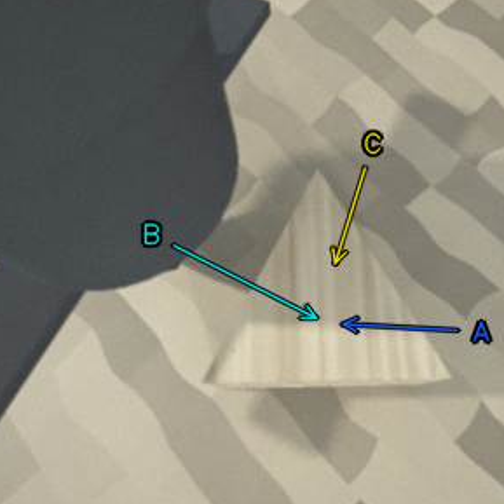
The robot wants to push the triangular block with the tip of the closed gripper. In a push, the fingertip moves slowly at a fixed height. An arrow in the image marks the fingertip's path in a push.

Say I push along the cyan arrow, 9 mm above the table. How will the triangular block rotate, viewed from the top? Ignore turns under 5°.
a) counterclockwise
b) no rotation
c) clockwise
b
